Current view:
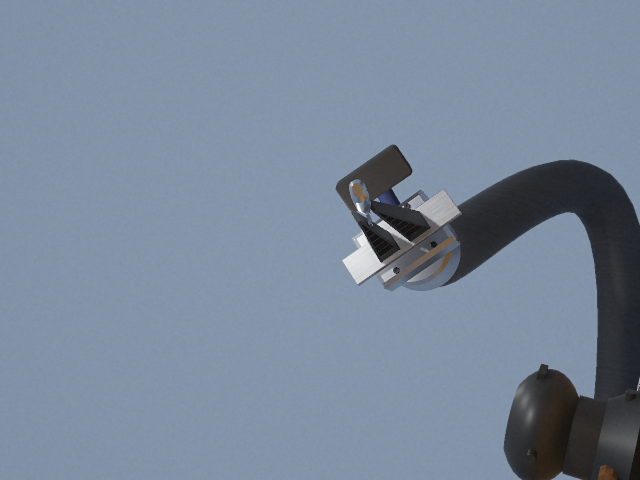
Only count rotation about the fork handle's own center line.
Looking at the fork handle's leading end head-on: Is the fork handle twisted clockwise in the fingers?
yes

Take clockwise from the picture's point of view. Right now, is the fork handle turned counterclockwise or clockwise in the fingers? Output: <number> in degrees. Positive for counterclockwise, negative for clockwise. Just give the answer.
-21
